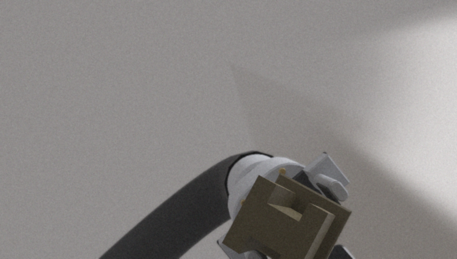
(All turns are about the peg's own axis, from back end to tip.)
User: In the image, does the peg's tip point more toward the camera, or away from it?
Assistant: Toward
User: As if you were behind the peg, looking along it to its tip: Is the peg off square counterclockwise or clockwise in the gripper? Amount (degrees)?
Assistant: Clockwise, 21 degrees
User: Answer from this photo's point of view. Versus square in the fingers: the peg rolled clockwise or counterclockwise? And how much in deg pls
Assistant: Counterclockwise, 21 degrees
